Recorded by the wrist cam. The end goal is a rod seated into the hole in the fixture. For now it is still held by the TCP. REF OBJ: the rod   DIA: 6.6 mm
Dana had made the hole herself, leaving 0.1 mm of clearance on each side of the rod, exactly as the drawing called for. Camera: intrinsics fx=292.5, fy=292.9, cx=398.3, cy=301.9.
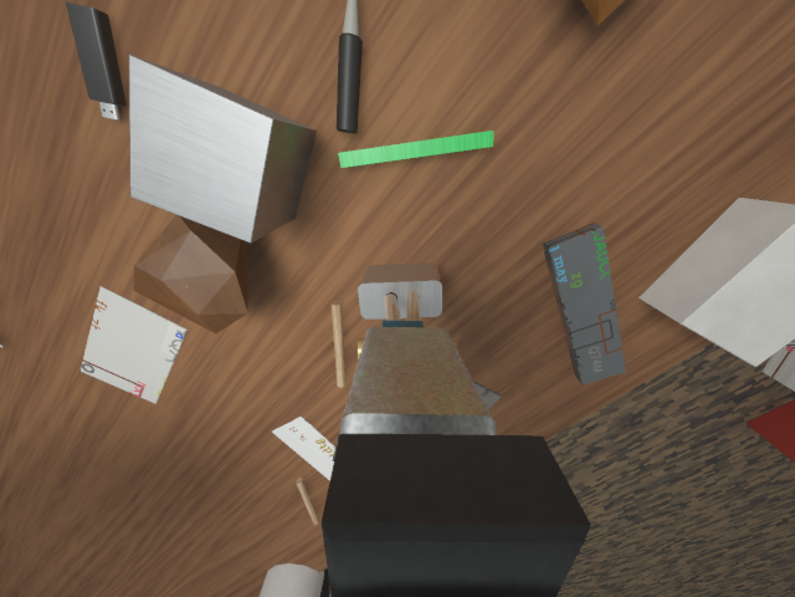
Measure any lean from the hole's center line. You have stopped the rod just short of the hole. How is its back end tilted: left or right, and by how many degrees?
Right, 6°
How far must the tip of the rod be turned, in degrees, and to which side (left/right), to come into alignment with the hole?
6 degrees, right
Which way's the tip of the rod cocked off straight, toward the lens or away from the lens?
Away
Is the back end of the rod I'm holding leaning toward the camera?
Yes.
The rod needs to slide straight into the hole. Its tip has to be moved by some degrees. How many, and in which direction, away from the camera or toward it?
6 degrees, toward the camera.
